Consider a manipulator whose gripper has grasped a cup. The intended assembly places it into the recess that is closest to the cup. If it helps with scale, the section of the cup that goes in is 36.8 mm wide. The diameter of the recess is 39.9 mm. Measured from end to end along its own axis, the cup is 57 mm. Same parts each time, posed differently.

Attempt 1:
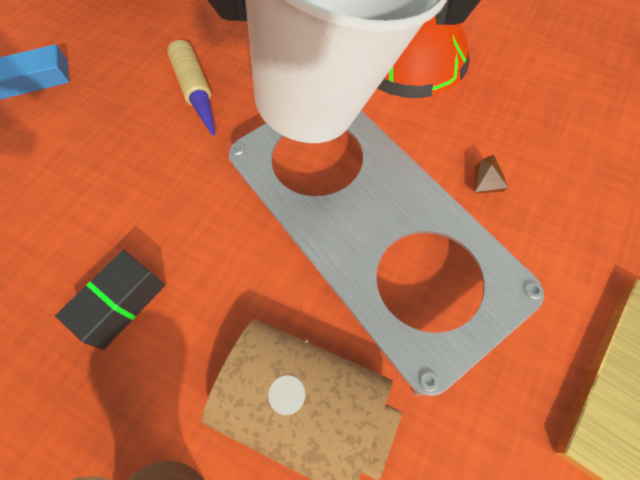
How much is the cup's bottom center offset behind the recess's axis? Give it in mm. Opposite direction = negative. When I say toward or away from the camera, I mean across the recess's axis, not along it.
0.7
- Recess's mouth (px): (317, 156)

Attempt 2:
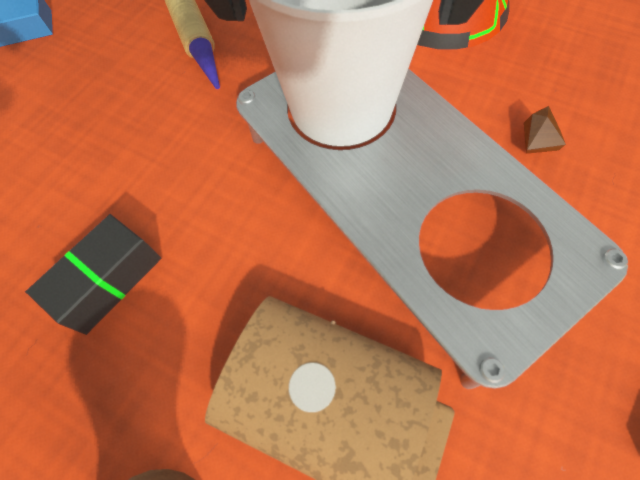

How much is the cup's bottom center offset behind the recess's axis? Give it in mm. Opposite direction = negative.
0.0
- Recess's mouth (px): (341, 105)

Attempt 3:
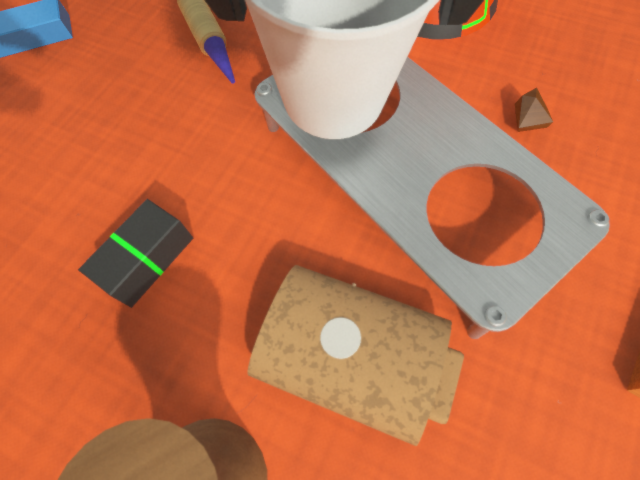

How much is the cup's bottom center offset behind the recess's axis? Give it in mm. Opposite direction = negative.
-11.5
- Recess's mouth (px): (350, 93)

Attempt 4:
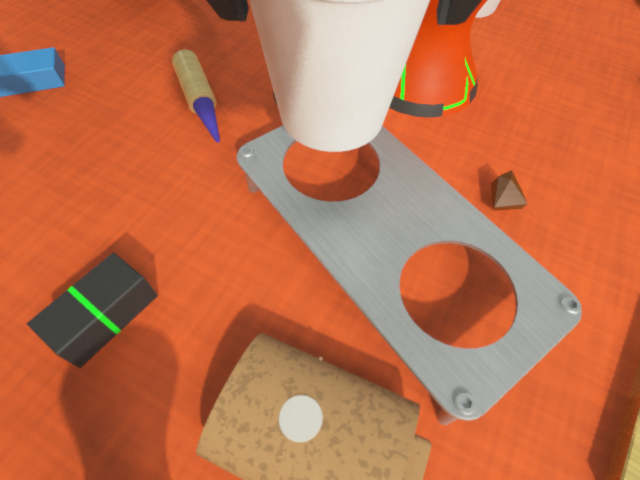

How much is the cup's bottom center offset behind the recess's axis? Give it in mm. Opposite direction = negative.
0.5
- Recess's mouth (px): (331, 162)

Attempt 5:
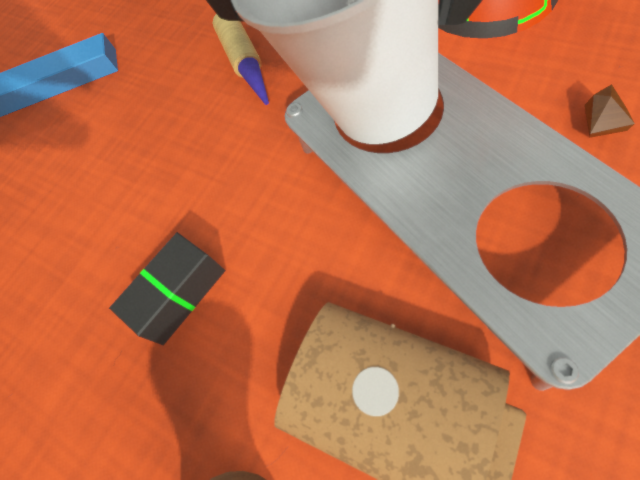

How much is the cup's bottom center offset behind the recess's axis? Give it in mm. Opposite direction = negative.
0.3
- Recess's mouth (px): (387, 108)

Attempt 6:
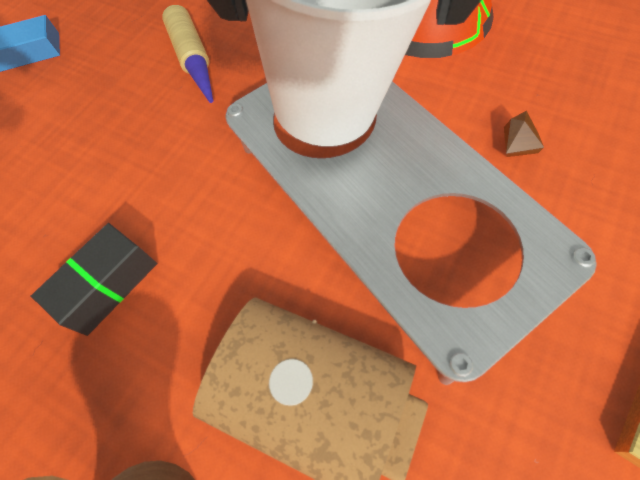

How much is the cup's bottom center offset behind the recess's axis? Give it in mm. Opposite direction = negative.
-2.4
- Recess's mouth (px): (324, 116)

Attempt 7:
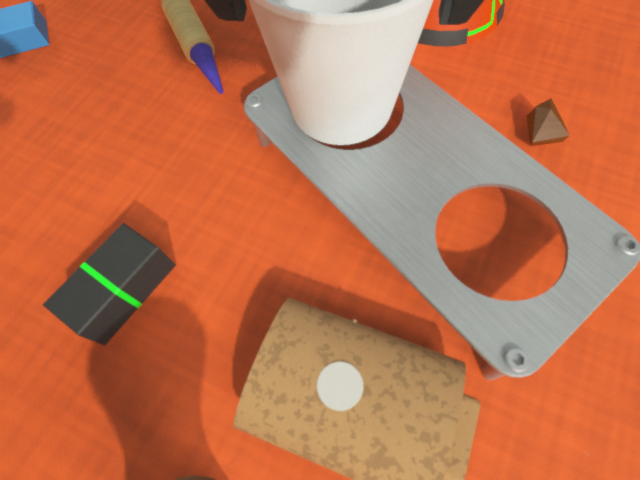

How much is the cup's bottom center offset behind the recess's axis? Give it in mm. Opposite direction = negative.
-0.1
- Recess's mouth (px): (349, 105)

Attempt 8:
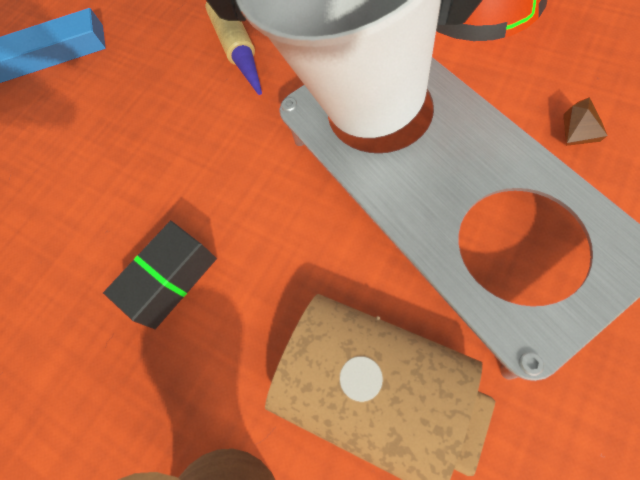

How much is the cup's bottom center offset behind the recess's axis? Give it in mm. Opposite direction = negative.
1.3
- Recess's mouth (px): (380, 108)
